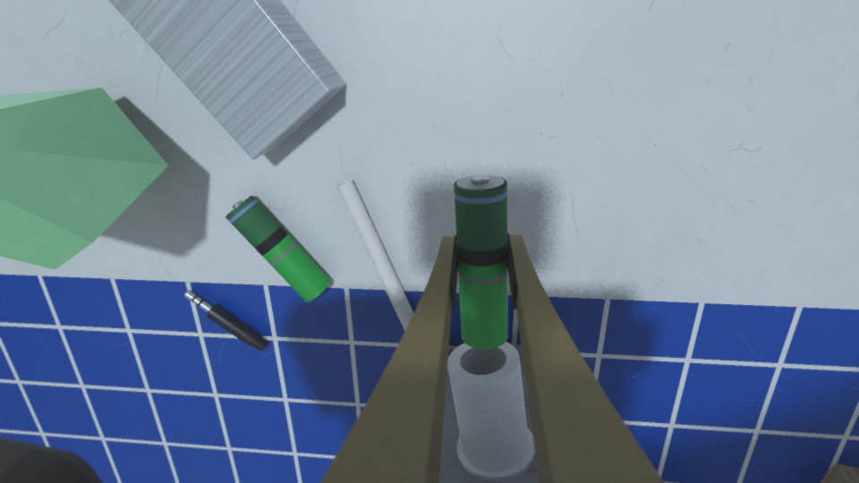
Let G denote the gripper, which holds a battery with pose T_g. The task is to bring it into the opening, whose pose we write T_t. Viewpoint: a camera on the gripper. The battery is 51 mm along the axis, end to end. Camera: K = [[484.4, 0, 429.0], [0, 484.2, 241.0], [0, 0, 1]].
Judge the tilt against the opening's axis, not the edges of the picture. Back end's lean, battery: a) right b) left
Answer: a
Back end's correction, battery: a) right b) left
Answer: b
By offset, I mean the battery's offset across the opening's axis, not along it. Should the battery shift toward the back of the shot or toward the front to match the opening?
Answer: Toward the front
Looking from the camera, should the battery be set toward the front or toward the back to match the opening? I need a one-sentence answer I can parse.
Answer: It should be set toward the front.
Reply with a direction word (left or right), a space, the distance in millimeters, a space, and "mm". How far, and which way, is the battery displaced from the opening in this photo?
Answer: right 1.5 mm
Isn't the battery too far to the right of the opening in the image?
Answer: Yes
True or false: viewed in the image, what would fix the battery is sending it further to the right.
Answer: False
